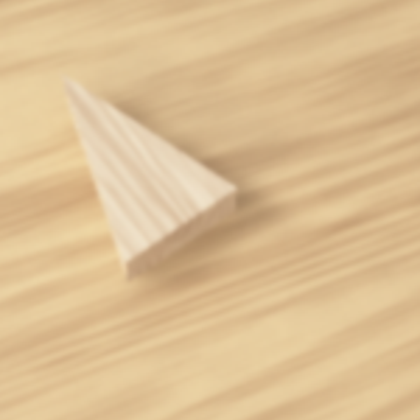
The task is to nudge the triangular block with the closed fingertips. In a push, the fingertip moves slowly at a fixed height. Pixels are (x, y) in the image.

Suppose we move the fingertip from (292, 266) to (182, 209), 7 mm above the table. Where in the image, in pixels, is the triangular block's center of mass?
(140, 183)

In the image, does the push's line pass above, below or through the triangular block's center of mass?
Through it

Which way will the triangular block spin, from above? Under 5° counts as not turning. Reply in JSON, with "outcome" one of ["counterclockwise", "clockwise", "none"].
{"outcome": "none"}
